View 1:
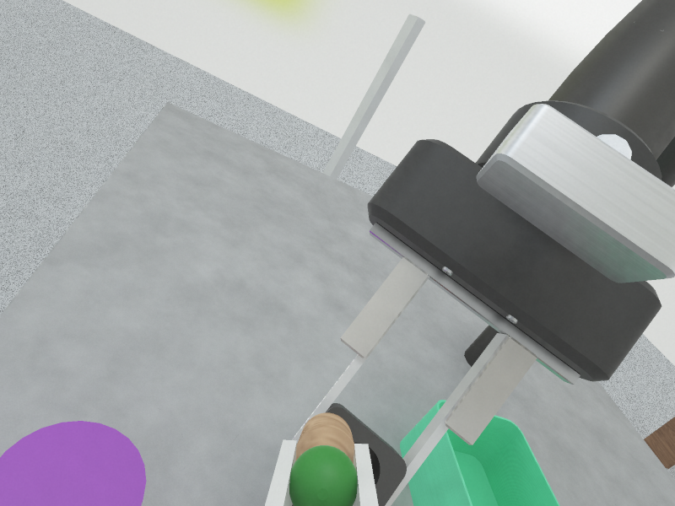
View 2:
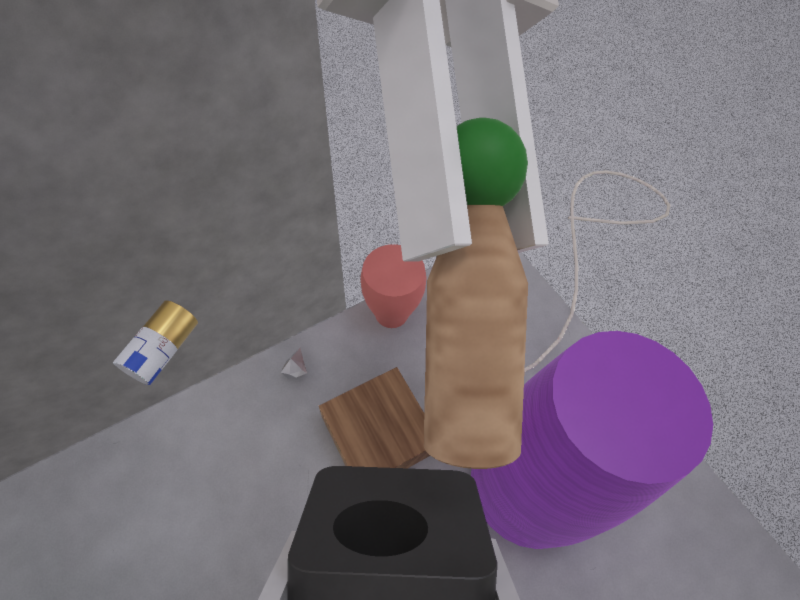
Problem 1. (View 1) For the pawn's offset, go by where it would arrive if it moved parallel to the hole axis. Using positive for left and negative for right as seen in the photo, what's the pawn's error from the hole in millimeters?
+12.2 mm
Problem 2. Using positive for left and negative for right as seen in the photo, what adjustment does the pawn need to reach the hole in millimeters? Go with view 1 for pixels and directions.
-12.2 mm
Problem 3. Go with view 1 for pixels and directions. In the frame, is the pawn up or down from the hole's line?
It's up from the line in the frame.
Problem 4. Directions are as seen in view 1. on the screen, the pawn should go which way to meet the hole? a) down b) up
a
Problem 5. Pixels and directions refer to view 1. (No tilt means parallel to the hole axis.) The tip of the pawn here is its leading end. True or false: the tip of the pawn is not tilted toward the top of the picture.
False
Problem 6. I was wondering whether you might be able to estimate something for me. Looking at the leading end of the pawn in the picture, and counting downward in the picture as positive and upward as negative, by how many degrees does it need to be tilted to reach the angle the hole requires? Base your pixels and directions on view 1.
+3°
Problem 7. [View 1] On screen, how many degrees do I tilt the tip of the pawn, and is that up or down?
3°, down
